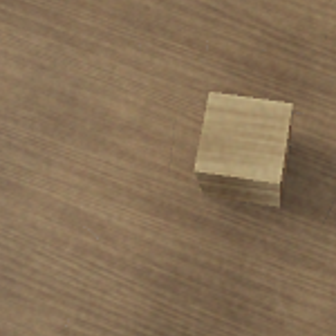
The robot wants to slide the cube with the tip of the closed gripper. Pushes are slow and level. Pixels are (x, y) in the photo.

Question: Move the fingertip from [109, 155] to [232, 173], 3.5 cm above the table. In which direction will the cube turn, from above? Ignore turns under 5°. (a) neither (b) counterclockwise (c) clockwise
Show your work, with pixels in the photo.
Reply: In the photo, it goes mostly right.
The center of mass is at [246, 152]. Projected to the push's height, it's at [244, 140].
The push's line passes below the center of mass.
Pushing right, below the center of mass, turns it counterclockwise.
Answer: b
